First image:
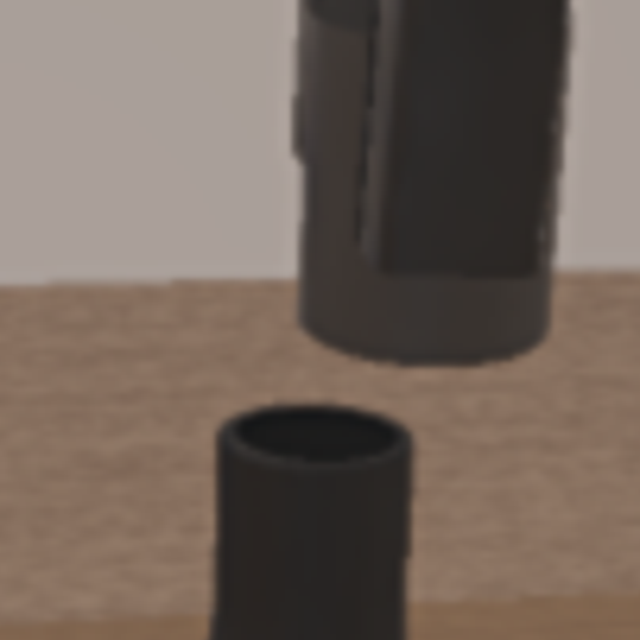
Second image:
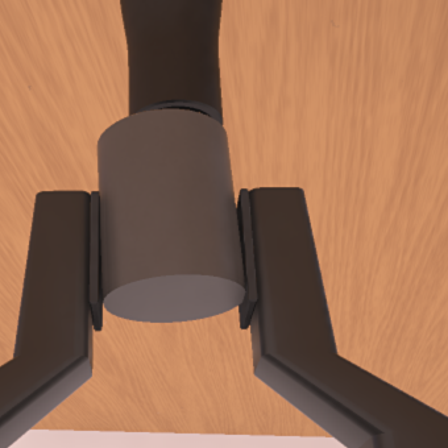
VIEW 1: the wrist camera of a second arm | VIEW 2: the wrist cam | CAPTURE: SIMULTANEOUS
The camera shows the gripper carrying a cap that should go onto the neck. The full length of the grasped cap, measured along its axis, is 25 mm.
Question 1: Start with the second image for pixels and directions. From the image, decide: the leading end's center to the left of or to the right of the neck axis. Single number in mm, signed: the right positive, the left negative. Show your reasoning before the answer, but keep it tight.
Leading end at (162, 143), neck at (175, 127)
Gap along the axis ≈ 8.0 mm
Pushed straight on, it lands at (160, 98)
Its miss has a component of 14.2 px to the left
Scale that way ≈ 6.23 px/mm
Offset = 14.2 / 6.23 = 2.3 mm
Final answer: -2.3
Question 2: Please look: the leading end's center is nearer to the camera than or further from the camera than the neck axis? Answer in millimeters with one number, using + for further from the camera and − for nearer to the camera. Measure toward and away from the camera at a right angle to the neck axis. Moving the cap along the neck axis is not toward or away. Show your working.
The second image: leading end at (162, 143), neck at (175, 127)
The first image: leading end at (421, 324), neck at (316, 433)
Let g be the gap along the axis, d the offset away from the second image's camera, and s the offset to the right in the second image
s ≈ -2.3 mm
In the second image it looks 2.3 mm out along the axis: 0.85 g + 0.52 d + 0.01 s = 2.3
In the first image it looks 7.9 mm across the axis (right is positive): -0.97 d + 0.23 s = 7.9
Solving: g = 8.0 mm, d = -8.7 mm
Final answer: -8.7
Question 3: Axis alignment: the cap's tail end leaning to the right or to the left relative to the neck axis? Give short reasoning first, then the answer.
Leading end at (162, 143)
20 mm back along its center line: (171, 265)
If it were straight, that would be at (165, 265)
The difference has a component of 6.1 px to the right
At about 7.07 px/mm, that's 6.1 / 7.07 = 0.9 mm
Its tail end leans asin(0.9 / 20) = 3° that way, so its leading end points to the left
Final answer: Right
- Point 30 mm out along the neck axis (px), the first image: (331, 59)
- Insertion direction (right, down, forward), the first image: [0.00, 0.95, 0.31]
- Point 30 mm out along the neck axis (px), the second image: (182, 298)
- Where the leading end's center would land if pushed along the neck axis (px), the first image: (416, 419)
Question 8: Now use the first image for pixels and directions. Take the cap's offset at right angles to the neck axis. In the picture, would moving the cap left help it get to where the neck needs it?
Yes
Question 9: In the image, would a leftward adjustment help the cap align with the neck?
Yes
